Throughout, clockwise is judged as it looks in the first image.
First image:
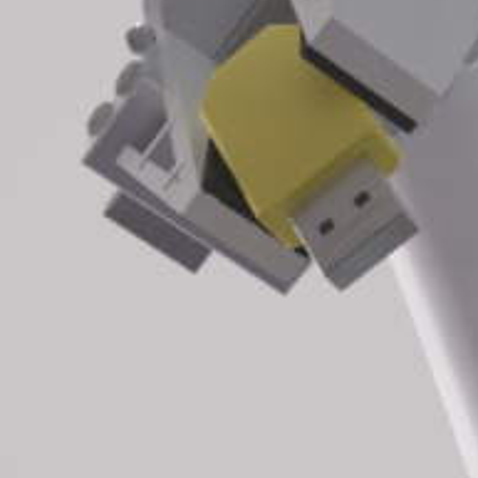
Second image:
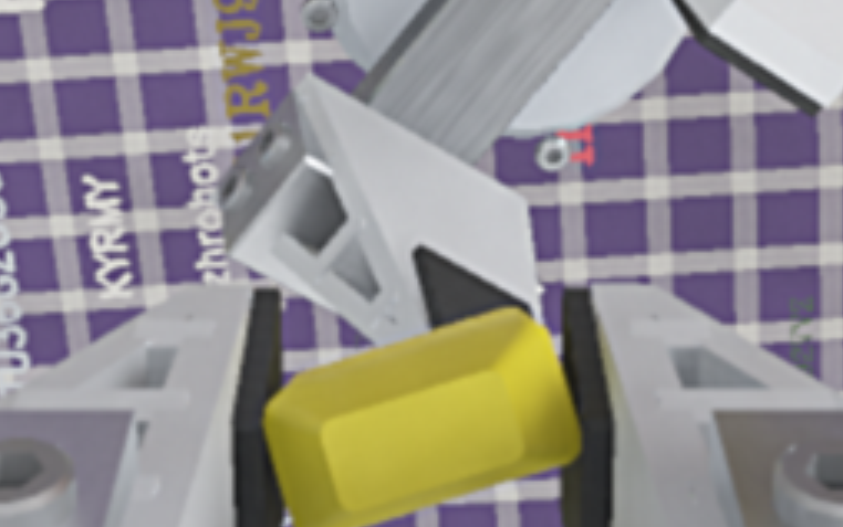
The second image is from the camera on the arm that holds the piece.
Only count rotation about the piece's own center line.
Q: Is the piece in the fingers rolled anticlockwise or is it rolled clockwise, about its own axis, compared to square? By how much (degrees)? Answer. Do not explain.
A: Clockwise, 17°

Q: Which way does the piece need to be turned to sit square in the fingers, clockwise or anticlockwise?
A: Anticlockwise

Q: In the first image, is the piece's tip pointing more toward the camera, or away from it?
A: Toward
